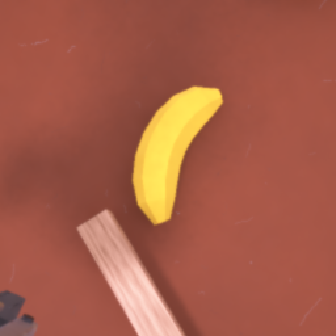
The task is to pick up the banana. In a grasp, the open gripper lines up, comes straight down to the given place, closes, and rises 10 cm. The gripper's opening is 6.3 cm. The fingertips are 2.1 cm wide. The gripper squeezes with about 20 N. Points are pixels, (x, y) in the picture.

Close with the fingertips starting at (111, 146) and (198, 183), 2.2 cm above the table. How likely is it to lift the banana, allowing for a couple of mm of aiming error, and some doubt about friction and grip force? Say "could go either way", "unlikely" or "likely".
could go either way
